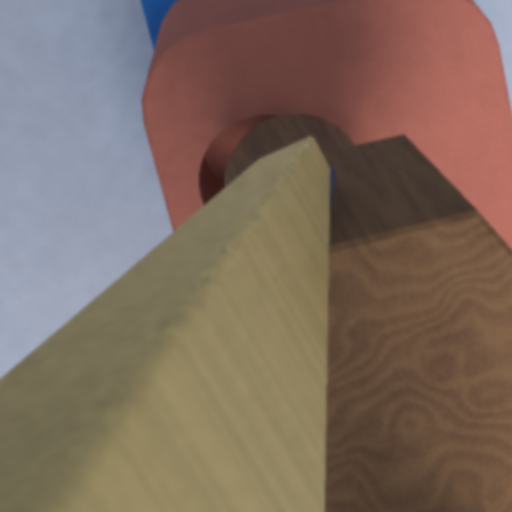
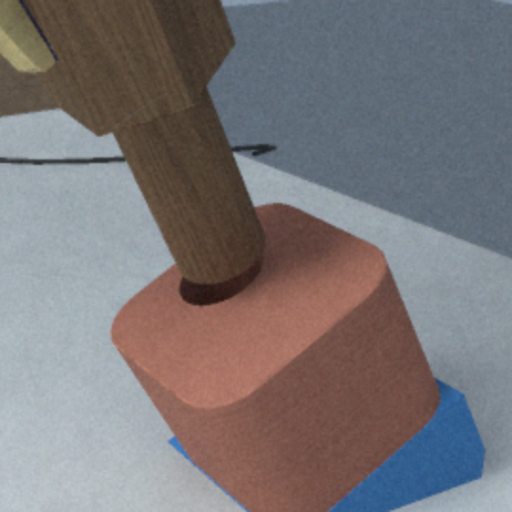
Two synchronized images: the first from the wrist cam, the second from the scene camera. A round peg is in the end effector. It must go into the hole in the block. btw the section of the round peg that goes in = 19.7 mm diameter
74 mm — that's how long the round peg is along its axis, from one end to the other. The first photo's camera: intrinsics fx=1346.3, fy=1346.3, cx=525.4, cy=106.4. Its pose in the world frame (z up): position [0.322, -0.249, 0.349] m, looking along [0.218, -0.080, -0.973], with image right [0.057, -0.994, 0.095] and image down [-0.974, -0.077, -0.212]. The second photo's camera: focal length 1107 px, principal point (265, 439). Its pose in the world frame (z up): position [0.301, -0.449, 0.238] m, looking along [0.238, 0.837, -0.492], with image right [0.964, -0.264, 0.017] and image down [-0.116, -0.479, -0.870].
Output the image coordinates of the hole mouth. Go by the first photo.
(268, 180)
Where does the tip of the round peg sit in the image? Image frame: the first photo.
(294, 181)
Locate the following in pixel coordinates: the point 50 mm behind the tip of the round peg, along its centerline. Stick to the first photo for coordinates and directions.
(361, 301)
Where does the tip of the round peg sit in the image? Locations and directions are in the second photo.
(221, 250)
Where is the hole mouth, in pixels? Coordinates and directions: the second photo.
(220, 273)
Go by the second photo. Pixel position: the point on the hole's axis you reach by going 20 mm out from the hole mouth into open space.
(181, 201)
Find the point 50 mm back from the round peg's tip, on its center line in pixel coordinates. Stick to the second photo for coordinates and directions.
(130, 42)
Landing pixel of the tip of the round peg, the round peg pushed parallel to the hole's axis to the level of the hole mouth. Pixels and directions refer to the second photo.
(234, 275)
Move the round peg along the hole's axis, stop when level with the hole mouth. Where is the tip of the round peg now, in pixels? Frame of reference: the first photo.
(293, 166)
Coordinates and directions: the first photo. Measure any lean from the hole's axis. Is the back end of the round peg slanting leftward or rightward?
It slants rightward.
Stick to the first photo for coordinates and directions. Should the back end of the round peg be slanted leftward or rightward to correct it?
It should be slanted leftward.
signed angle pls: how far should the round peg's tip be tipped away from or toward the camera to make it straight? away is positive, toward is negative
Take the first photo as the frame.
-3°
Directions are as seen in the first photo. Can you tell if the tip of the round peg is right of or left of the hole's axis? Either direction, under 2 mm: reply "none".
right
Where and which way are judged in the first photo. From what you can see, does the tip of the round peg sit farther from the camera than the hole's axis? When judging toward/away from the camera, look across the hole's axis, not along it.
no
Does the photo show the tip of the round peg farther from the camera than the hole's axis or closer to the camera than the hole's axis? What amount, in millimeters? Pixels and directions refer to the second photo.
closer, 3 mm
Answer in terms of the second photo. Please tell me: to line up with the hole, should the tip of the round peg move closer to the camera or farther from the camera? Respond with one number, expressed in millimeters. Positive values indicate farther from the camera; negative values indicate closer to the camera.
+3
